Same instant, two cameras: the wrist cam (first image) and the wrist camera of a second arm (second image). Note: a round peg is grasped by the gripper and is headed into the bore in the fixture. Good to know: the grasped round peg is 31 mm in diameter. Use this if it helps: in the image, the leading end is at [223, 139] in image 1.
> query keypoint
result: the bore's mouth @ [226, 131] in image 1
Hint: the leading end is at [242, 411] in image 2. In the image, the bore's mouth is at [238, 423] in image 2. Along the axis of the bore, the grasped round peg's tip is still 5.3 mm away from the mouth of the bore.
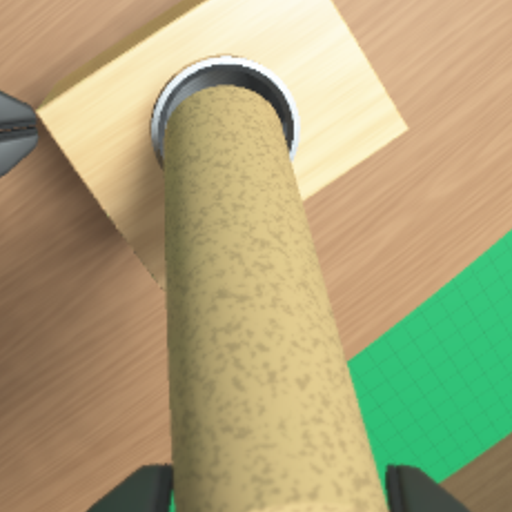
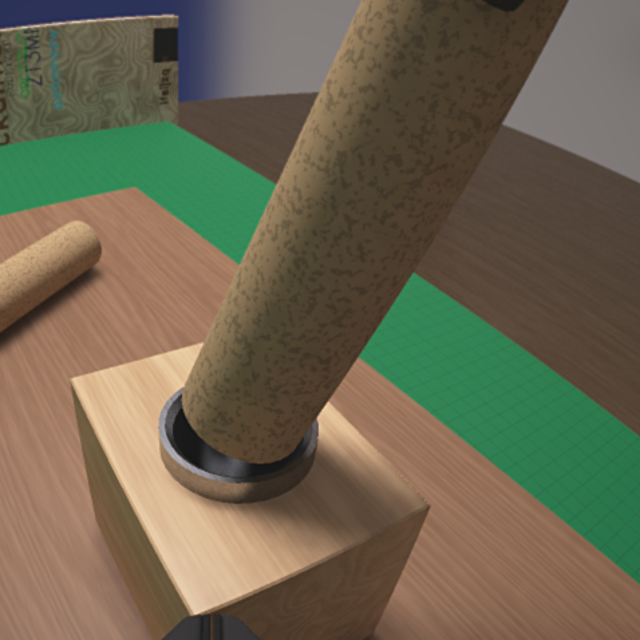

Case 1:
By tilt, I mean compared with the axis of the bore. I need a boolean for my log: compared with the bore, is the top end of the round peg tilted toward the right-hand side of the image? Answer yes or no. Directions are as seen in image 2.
yes
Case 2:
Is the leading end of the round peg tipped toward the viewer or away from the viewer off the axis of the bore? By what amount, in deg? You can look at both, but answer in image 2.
4° away
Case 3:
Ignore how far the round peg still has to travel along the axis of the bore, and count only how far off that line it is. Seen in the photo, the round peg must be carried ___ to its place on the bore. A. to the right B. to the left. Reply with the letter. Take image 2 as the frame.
B
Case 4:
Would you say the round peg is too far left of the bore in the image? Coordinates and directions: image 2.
No
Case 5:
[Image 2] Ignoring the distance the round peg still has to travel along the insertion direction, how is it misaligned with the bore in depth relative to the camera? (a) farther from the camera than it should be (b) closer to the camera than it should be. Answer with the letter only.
b
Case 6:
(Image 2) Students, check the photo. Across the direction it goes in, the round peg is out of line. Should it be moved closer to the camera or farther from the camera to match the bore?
Farther
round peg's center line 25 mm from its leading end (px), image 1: [230, 192]
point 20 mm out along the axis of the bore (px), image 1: [237, 146]
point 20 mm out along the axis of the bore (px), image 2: [242, 359]
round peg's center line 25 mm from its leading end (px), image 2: [285, 337]
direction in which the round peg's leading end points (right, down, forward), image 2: [-0.34, 0.75, 0.57]
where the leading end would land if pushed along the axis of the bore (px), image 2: [241, 427]
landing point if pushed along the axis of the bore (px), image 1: [221, 135]
